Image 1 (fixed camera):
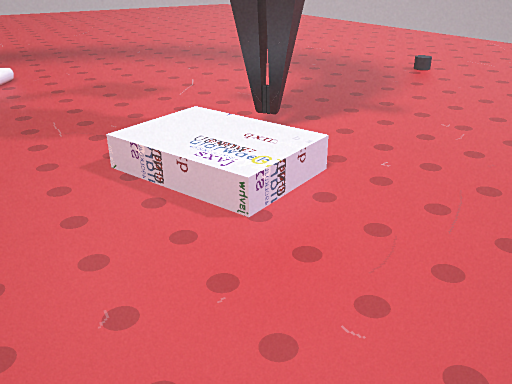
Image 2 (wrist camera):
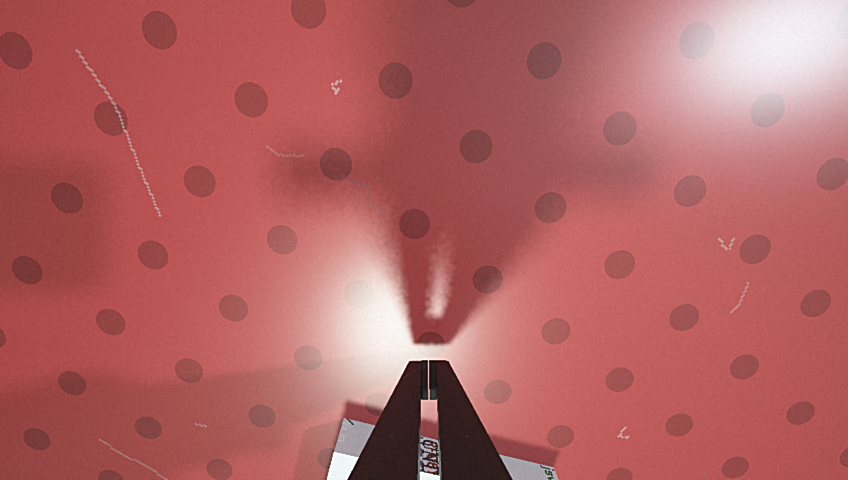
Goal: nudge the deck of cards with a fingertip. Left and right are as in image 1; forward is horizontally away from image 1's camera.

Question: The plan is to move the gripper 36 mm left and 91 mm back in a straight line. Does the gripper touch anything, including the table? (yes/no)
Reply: yes
